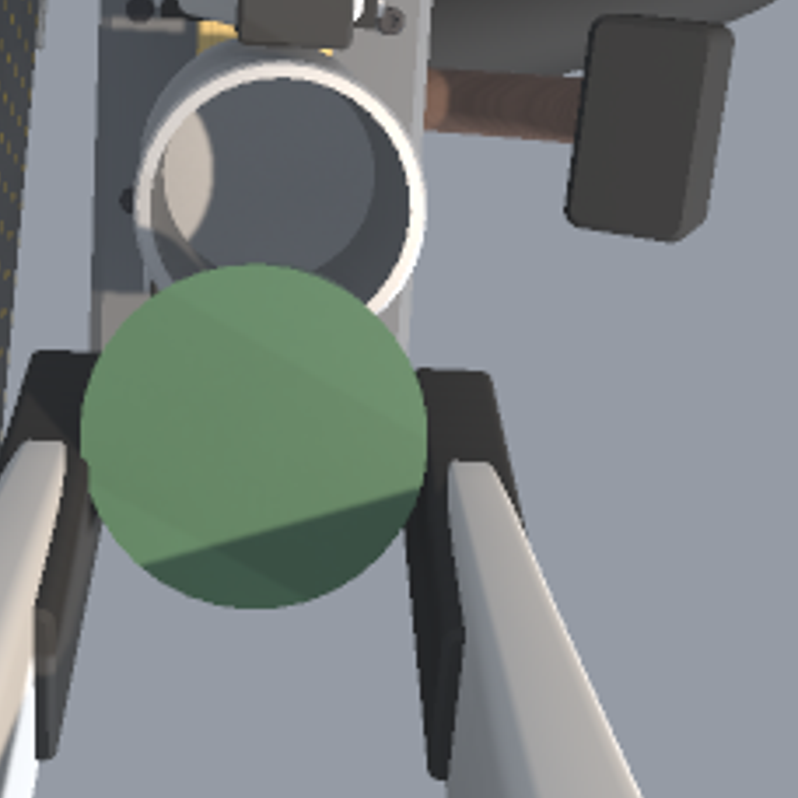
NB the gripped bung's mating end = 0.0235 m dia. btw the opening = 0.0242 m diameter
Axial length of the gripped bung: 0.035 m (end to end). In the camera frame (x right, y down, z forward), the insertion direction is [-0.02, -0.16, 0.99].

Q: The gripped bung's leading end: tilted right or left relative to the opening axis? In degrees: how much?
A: Right, 4 degrees
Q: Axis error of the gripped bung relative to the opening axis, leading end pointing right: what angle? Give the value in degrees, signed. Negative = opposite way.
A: 4
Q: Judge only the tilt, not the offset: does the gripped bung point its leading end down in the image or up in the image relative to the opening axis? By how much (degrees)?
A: Down, 5 degrees
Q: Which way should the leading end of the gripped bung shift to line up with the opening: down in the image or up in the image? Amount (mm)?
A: Up, 16 mm
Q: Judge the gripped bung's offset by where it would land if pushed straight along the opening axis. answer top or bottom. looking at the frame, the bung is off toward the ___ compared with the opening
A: bottom
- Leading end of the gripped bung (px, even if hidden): (270, 377)
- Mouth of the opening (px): (280, 208)
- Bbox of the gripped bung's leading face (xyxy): [162, 269, 379, 485]
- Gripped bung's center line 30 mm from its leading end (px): (256, 427)
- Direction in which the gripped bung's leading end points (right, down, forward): [0.04, -0.07, 1.00]
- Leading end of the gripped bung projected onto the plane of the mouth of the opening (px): (270, 374)
